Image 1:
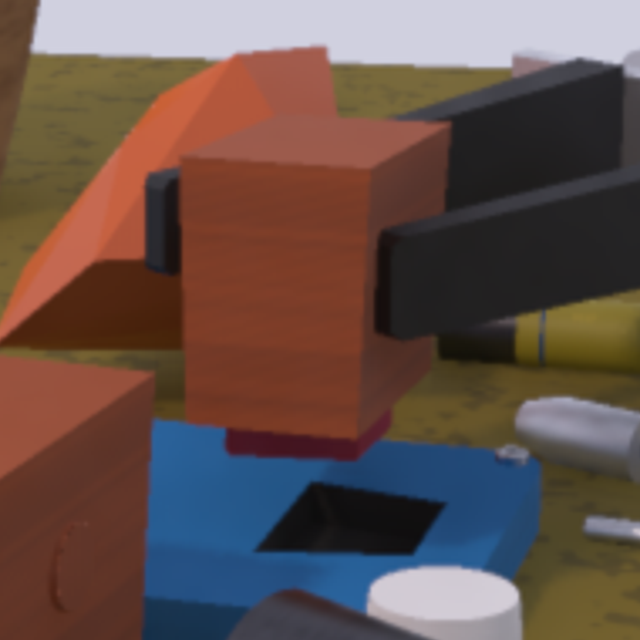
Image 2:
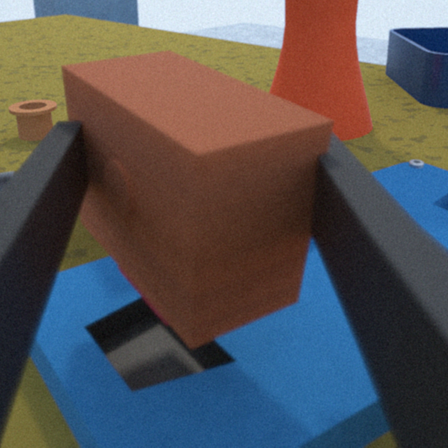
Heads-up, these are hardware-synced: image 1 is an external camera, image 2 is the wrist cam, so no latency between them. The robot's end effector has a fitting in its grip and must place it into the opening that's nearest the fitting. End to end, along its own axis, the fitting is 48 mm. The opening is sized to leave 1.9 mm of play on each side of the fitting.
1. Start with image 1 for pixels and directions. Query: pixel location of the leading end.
[313, 440]
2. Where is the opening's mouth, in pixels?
[356, 521]
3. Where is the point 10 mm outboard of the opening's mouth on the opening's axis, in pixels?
[357, 462]
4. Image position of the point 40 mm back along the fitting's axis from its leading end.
[320, 192]
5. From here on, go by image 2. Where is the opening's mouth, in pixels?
[152, 338]
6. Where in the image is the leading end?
[178, 284]
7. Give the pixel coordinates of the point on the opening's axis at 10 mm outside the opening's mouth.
[150, 302]
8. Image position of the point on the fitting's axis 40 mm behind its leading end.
[179, 128]
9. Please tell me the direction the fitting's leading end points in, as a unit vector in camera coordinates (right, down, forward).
[-0.01, 0.92, 0.40]
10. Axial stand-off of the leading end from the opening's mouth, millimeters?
12.7 mm
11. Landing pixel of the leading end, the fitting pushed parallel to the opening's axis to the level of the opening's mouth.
[179, 328]
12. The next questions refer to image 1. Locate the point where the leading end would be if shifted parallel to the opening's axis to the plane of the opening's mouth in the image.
[312, 516]
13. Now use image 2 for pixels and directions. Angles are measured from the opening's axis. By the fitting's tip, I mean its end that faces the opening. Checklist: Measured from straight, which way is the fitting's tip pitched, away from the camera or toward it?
The tip is pitched 4° away from the camera.
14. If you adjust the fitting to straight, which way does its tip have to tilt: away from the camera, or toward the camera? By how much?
Toward the camera, 4 degrees
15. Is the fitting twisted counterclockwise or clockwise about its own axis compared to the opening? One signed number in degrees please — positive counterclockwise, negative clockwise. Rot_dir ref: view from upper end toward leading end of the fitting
0
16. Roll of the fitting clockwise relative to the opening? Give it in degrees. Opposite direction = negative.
0
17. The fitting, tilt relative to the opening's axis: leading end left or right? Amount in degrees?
Left, 2°
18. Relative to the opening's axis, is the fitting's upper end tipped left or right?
Right
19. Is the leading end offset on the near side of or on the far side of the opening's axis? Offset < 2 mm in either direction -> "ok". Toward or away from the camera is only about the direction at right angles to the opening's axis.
Far side
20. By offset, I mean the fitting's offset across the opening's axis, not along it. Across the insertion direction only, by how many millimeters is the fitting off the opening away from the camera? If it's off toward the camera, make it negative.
+2.9 mm
